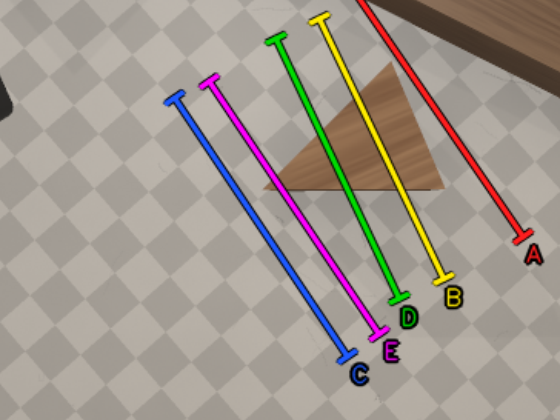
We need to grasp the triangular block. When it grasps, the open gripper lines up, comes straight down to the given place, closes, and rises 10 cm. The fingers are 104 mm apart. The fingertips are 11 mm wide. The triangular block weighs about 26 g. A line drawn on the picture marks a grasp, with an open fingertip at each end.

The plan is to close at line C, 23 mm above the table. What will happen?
The fingers miss it, and close on air.
